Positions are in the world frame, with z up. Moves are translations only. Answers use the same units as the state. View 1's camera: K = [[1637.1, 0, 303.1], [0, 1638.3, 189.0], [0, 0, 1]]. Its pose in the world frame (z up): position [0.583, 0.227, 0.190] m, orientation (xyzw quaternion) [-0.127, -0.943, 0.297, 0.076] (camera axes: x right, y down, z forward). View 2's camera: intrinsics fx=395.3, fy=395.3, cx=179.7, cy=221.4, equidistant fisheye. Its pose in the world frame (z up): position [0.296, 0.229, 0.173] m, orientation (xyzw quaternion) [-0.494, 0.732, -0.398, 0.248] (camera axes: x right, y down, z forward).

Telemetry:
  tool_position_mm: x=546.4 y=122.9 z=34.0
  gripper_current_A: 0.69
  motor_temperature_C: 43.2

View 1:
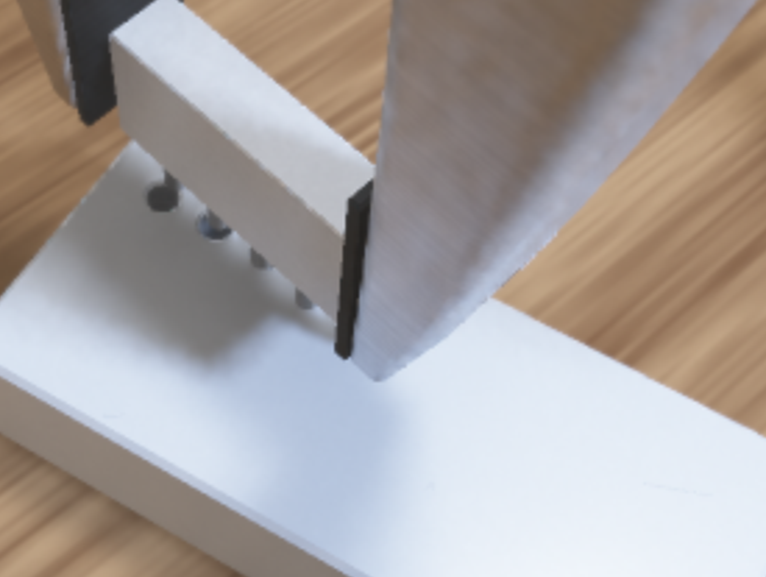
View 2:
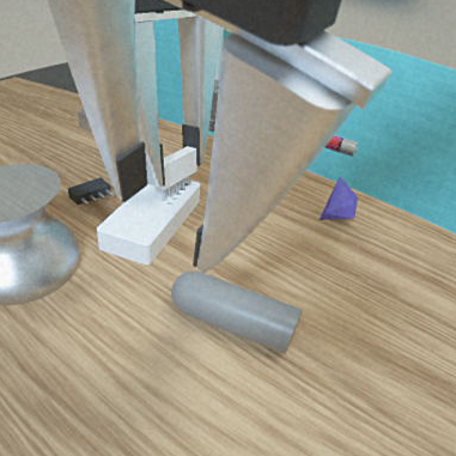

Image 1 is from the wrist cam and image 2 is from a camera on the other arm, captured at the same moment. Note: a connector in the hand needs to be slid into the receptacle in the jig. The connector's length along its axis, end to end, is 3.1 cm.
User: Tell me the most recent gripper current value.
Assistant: 0.69 A
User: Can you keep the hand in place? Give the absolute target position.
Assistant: x=546.4 y=122.9 z=34.0
